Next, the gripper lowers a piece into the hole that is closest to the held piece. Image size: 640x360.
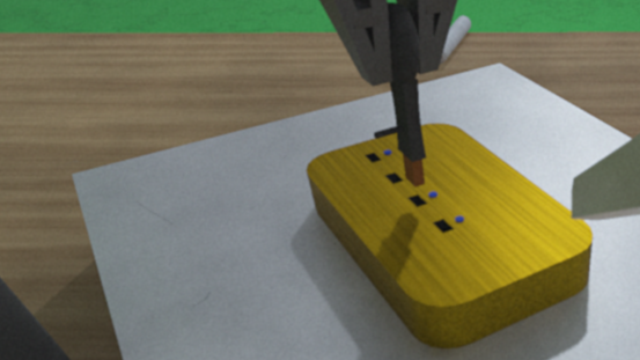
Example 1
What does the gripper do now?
It's lined up and straight, so slide it straight in.
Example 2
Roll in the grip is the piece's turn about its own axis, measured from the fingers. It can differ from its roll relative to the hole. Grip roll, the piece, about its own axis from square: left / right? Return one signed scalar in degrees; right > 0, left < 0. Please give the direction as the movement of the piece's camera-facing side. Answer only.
0
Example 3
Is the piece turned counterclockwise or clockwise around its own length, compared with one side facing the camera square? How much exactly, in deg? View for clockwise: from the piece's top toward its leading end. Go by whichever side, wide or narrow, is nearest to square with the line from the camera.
Counterclockwise, 24 degrees
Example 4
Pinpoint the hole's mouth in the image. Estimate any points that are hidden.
(417, 200)
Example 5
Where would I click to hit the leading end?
(415, 181)
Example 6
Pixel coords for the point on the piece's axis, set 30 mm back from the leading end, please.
(399, 51)
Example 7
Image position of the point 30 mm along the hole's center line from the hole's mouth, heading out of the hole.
(402, 77)
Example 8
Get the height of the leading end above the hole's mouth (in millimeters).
5 mm
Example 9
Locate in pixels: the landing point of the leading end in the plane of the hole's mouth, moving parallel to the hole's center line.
(417, 200)
